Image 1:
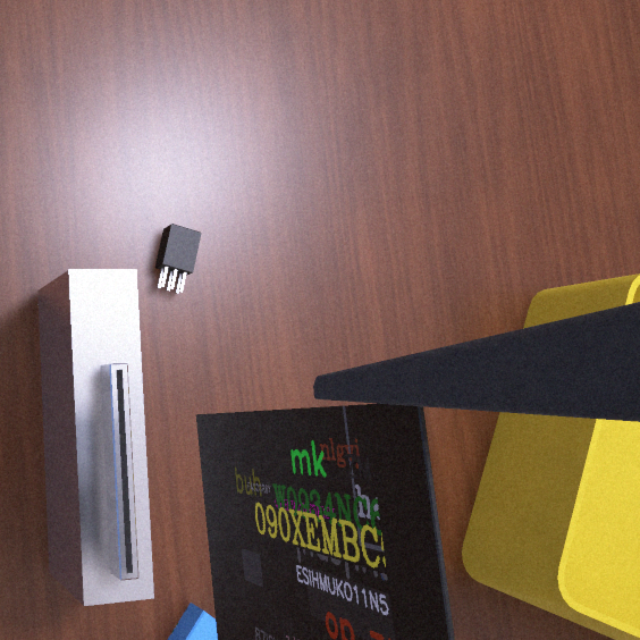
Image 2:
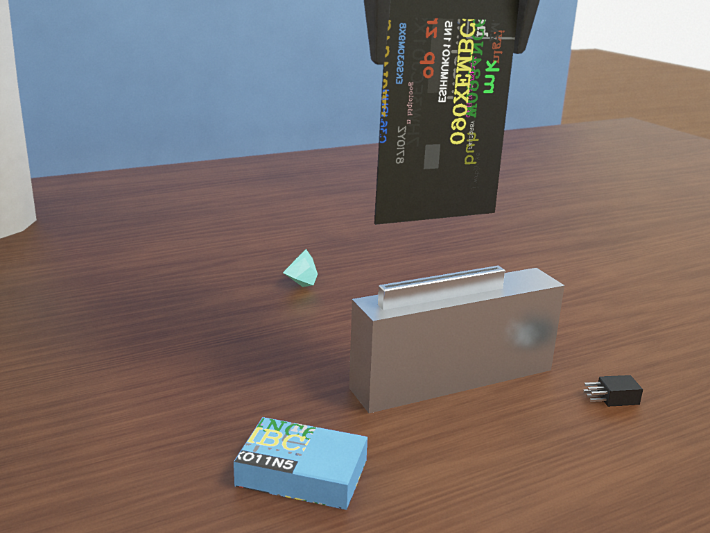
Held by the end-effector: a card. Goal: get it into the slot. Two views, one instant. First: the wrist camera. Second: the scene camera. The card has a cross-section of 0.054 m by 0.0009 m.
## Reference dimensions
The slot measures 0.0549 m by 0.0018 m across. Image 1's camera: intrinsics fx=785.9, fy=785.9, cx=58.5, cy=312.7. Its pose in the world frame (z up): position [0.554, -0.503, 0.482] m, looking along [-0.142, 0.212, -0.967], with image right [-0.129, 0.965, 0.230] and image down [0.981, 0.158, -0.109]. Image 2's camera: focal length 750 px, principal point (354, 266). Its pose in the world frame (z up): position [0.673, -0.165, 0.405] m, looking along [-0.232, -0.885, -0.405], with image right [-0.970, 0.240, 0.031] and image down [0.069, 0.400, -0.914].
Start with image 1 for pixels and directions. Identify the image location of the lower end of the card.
(208, 529)
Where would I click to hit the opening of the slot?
(124, 470)
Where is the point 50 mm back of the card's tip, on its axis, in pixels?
(312, 563)
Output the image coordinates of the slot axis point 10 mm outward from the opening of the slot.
(136, 473)
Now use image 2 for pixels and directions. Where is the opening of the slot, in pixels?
(443, 277)
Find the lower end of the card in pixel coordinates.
(436, 218)
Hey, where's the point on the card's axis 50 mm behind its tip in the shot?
(448, 86)
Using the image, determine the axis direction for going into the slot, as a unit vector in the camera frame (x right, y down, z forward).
[-0.03, 0.91, 0.40]
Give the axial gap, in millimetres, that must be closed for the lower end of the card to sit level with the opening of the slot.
31.2 mm
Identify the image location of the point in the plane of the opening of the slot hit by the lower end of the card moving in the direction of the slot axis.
(430, 291)
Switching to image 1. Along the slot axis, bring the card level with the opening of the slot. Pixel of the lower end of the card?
(161, 511)
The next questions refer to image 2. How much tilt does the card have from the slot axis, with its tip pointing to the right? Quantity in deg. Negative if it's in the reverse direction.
-0.3
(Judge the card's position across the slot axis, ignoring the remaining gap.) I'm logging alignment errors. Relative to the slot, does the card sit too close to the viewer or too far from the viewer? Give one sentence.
It sits too close to the viewer.
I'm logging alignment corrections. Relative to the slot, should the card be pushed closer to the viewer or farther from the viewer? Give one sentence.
It should be pushed farther from the viewer.
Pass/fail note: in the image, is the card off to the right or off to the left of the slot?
Off to the left
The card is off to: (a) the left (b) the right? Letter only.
a
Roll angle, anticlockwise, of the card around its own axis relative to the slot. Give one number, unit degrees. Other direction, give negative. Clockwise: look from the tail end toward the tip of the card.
1.3
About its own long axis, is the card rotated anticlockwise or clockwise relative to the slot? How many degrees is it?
Anticlockwise, 1.3°
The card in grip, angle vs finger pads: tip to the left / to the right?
Left
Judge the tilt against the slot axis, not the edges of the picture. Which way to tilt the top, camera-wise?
Toward the camera.
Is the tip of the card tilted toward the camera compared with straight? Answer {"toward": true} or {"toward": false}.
{"toward": true}
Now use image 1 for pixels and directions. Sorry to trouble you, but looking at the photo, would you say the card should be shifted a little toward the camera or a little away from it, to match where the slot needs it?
toward
